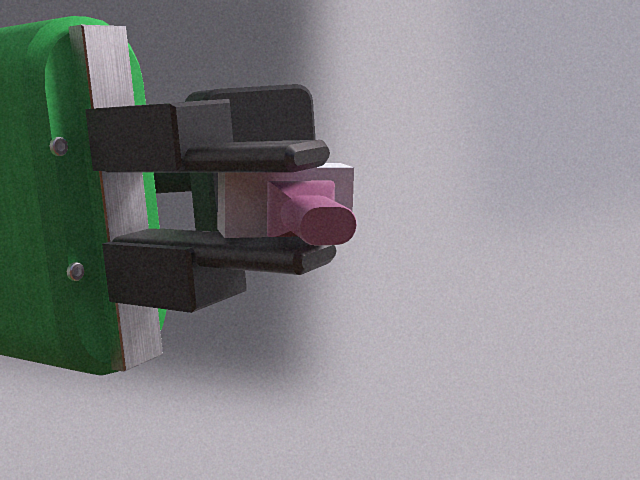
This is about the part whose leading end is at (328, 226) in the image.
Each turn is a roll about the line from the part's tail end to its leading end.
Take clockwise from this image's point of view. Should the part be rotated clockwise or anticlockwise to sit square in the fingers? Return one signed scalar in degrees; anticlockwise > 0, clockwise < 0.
6
